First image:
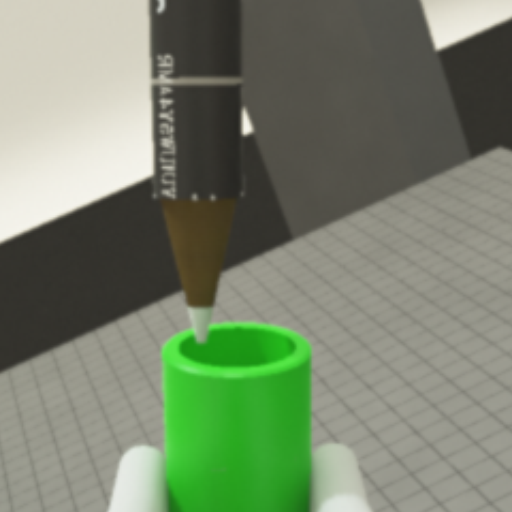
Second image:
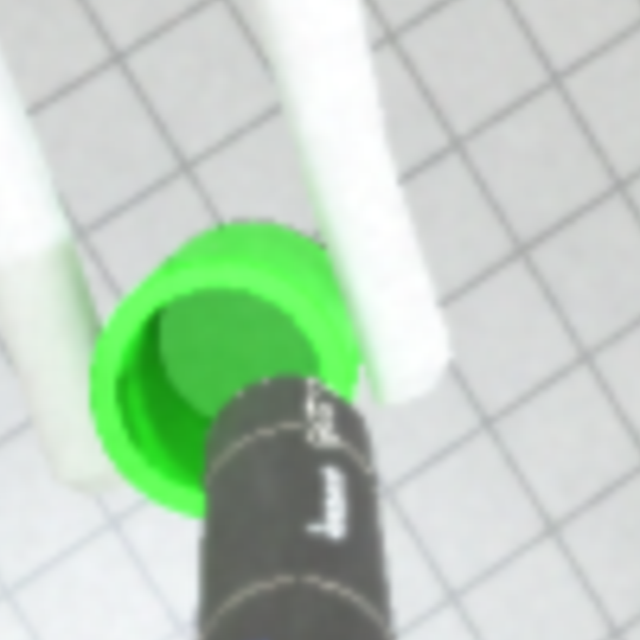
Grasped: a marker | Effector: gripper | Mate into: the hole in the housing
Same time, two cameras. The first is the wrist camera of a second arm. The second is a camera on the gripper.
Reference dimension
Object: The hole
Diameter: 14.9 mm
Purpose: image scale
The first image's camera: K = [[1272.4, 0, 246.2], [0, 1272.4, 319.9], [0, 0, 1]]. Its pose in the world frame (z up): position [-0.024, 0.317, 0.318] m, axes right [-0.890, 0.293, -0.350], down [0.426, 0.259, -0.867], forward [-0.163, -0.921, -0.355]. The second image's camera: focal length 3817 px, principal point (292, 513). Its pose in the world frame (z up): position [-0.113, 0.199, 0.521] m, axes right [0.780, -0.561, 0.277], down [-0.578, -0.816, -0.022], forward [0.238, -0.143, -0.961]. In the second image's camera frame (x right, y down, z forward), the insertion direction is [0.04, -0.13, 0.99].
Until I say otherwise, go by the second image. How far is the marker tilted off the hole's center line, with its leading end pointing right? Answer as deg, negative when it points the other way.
-2.6
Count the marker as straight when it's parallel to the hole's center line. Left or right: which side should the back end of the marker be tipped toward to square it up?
Left
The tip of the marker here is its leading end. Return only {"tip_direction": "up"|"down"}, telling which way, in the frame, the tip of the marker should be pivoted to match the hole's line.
{"tip_direction": "down"}
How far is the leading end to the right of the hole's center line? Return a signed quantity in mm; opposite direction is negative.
4.7
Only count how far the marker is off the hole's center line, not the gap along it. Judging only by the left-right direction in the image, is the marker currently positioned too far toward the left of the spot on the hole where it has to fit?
No
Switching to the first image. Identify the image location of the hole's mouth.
(237, 346)
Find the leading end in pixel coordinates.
(201, 341)
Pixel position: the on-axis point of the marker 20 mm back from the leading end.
(198, 183)
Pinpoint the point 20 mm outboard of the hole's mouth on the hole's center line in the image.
(234, 191)
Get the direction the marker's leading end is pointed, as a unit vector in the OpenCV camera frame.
[0.01, 0.98, 0.18]
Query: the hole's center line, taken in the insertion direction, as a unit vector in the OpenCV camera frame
[0.01, 0.94, 0.33]
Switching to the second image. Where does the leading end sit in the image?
(286, 390)
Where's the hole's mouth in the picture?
(220, 390)
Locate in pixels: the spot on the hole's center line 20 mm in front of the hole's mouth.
(203, 420)
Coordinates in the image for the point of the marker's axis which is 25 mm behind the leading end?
(289, 482)
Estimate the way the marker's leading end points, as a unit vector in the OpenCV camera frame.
[-0.01, -0.27, 0.96]
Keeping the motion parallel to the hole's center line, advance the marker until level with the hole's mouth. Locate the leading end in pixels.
(286, 390)
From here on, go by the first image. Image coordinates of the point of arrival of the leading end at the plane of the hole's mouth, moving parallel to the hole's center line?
(201, 343)
